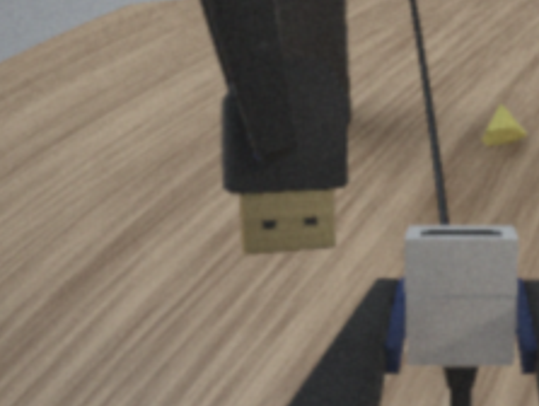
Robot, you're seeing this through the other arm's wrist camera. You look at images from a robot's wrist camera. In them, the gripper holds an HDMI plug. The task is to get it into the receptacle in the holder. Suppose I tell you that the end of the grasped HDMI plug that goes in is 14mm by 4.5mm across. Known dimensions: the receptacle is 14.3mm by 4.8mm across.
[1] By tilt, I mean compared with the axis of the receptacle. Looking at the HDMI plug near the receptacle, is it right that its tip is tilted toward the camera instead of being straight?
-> Yes

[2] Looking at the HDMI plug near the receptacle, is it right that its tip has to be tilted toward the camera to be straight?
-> No

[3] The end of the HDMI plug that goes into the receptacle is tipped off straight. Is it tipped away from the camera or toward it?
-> toward

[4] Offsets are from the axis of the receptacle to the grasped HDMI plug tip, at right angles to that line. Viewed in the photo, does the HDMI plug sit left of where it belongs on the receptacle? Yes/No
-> Yes

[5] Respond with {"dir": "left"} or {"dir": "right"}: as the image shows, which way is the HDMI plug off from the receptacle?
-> {"dir": "left"}

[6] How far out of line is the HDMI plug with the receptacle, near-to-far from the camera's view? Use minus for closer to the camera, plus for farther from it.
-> -15 mm
